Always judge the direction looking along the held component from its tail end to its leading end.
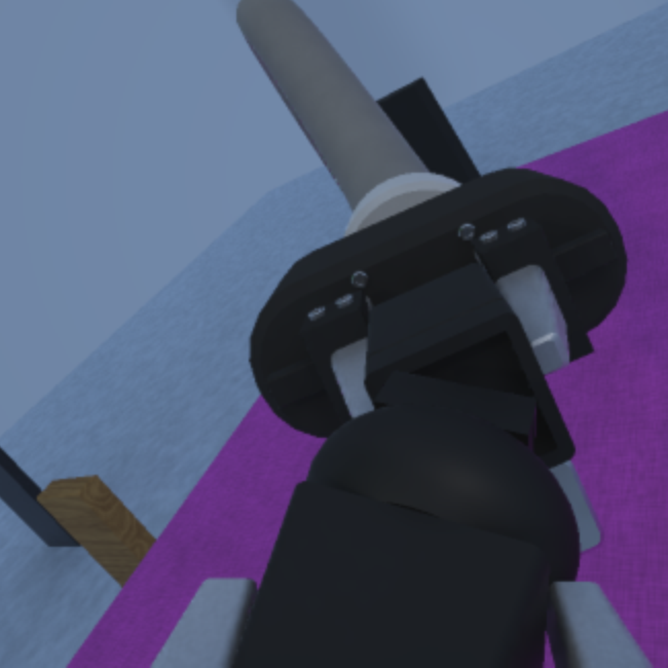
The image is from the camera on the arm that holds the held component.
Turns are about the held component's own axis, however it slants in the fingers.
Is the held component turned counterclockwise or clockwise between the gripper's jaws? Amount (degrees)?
3° counterclockwise

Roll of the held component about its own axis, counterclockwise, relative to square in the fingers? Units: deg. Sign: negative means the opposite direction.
3
